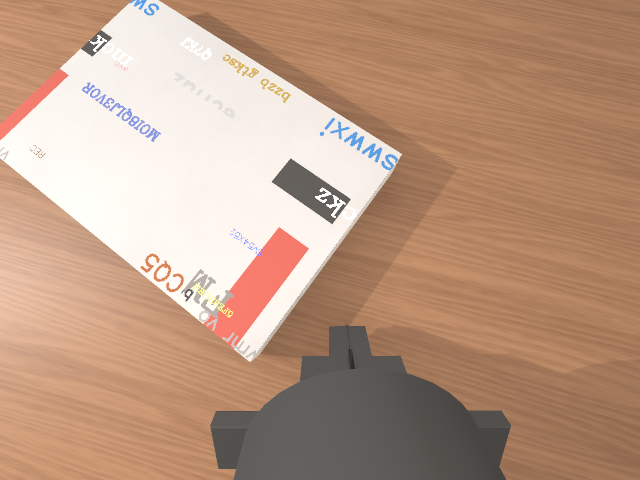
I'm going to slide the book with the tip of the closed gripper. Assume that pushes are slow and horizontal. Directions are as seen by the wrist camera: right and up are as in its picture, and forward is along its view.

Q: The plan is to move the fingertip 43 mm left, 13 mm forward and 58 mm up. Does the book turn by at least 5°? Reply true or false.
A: false

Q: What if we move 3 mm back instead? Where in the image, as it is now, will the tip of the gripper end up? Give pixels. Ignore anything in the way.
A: [347, 345]

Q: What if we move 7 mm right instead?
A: [362, 343]
